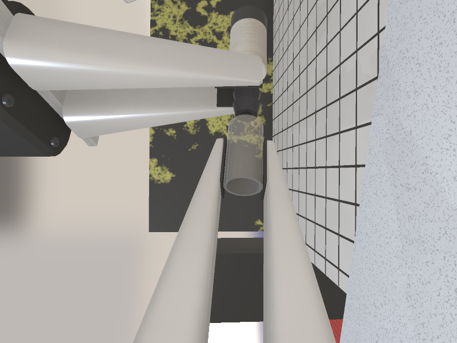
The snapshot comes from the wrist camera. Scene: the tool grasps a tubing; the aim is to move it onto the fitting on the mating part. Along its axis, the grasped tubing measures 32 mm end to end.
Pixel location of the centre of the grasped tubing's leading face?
(245, 126)
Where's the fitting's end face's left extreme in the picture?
(235, 115)
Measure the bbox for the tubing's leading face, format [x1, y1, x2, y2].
[228, 114, 263, 137]
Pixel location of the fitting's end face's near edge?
(246, 109)
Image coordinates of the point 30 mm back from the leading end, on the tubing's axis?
(243, 182)
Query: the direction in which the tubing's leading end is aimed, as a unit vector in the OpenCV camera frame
[0.06, -0.84, 0.53]
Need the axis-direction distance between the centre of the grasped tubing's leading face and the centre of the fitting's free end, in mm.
5 mm
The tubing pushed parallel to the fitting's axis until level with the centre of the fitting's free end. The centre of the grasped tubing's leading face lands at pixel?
(246, 117)
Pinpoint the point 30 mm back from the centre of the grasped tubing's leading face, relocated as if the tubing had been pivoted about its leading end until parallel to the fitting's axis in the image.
(244, 187)
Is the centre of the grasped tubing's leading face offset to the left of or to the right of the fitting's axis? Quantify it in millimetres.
0 mm
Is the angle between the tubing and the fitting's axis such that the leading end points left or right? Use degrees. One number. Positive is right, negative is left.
1
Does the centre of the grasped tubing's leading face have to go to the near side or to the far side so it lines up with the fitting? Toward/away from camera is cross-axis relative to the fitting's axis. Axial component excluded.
near side
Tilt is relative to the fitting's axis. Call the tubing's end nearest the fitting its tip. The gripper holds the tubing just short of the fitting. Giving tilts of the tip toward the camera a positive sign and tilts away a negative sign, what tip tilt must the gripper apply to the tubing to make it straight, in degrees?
+8°
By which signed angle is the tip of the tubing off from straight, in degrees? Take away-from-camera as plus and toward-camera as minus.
+8°
